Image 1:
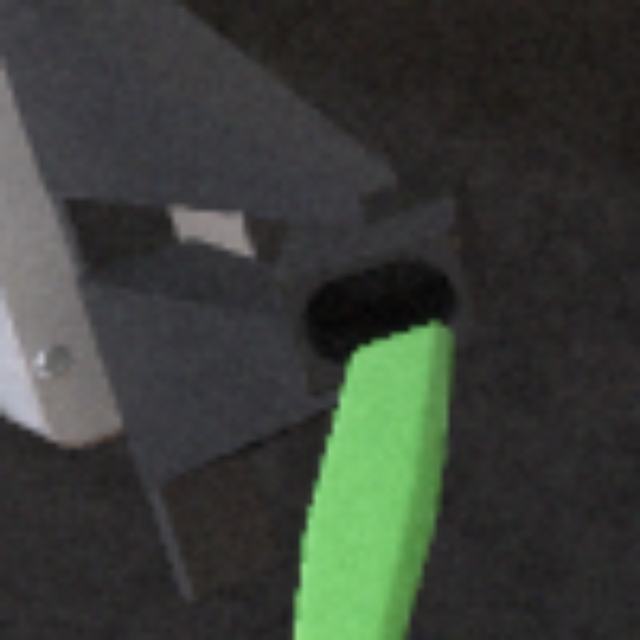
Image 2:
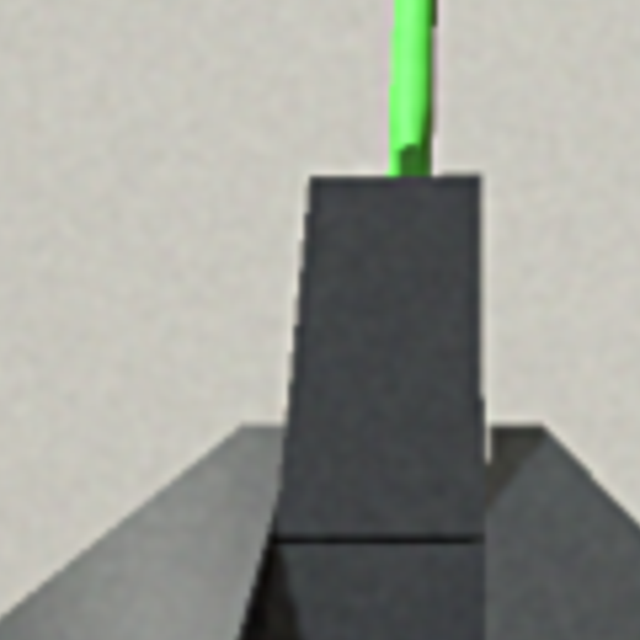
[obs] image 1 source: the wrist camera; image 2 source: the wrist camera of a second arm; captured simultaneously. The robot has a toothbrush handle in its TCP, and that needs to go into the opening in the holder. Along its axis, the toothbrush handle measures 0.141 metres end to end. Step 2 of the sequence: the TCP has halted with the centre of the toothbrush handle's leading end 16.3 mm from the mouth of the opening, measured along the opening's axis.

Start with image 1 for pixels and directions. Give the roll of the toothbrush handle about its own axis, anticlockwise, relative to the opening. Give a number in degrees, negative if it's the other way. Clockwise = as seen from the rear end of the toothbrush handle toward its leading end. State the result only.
+2

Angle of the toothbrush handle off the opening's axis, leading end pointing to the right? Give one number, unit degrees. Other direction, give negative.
+1

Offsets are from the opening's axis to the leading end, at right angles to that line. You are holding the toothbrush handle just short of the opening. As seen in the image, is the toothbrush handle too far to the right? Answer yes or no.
Yes

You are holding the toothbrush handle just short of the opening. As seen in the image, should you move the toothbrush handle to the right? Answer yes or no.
No
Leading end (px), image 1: (404, 344)
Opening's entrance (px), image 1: (380, 312)
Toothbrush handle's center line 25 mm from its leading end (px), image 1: (392, 409)
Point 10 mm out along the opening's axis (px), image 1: (376, 334)
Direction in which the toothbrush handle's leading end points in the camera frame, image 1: [0.04, -0.19, 0.98]
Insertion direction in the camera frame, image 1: [0.02, -0.18, 0.98]
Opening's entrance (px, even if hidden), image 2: (398, 275)
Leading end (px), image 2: (409, 174)
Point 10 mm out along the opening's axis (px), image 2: (401, 193)
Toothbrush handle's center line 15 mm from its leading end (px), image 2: (413, 67)
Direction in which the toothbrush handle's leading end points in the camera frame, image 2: [0.01, 0.57, -0.82]
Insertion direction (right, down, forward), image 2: [0.01, 0.56, -0.83]
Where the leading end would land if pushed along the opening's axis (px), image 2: (405, 305)
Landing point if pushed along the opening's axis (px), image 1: (408, 309)

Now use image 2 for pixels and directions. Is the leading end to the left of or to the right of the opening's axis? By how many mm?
Right, 0.6 mm
